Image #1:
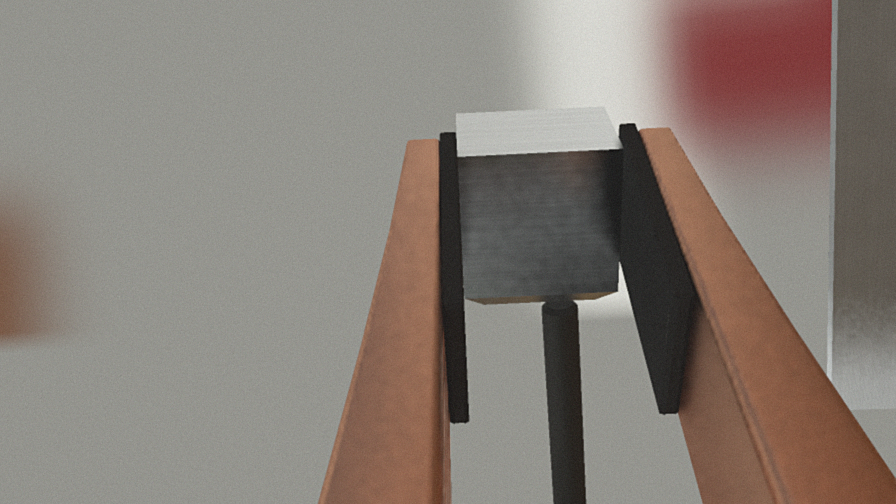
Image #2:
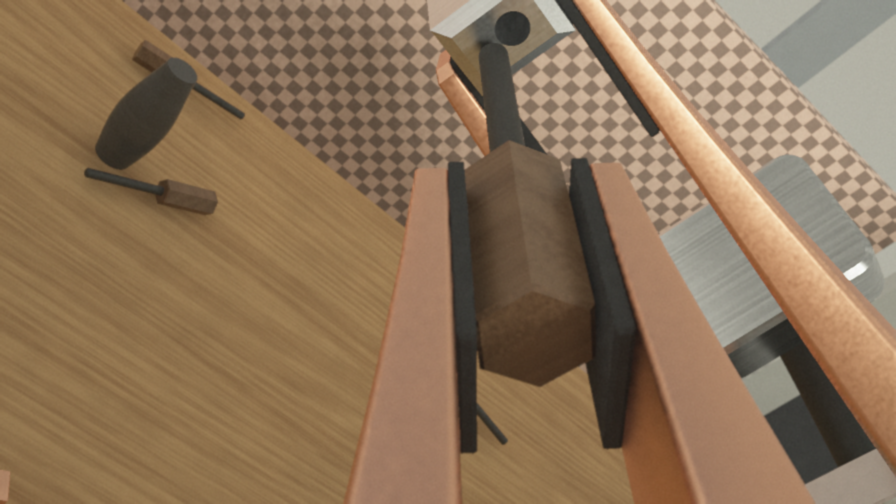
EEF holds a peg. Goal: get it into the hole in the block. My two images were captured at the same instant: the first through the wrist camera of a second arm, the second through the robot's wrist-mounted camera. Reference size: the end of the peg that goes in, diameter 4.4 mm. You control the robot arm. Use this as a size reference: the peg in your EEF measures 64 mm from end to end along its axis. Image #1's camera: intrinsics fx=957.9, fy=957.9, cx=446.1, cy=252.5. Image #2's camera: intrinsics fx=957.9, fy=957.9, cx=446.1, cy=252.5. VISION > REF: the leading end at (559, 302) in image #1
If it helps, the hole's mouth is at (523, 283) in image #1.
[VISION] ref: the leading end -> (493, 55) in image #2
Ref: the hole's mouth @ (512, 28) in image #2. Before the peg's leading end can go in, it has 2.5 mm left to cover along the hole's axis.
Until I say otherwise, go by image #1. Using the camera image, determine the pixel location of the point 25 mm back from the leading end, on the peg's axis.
(568, 469)
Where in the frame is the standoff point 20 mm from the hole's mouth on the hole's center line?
(525, 419)
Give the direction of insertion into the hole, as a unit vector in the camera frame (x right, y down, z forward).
[-0.05, -0.89, -0.46]
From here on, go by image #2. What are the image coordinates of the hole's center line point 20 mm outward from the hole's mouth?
(528, 81)
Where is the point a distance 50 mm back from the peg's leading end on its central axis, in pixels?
(523, 252)
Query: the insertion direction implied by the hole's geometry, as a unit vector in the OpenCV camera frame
[-0.05, -0.54, 0.84]
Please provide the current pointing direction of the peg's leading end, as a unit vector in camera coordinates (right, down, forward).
[-0.02, -0.57, 0.82]
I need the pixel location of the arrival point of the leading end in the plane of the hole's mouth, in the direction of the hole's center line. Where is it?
(491, 49)
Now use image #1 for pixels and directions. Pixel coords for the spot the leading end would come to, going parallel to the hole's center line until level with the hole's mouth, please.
(559, 284)
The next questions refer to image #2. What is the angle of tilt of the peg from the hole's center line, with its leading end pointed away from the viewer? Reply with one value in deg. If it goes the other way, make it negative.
-2
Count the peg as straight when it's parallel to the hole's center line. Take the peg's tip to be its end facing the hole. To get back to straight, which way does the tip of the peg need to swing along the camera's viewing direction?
Away from the camera
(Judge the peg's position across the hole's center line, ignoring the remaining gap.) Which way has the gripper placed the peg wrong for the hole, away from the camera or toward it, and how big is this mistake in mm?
Away from the camera, 2 mm.
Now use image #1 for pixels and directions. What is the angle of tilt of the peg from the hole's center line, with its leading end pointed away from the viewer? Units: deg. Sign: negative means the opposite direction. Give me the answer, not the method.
+1
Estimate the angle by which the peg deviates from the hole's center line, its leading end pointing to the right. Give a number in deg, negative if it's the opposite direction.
-3
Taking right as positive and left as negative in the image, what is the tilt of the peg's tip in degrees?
-3°
